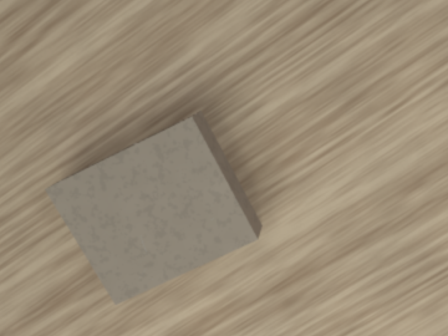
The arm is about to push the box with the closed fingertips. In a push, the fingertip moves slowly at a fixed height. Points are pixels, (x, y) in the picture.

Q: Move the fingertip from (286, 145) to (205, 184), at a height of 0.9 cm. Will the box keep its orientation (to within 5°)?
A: Yes.

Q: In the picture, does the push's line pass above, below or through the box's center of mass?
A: Through it

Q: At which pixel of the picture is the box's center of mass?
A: (158, 208)

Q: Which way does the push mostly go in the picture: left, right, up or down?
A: left
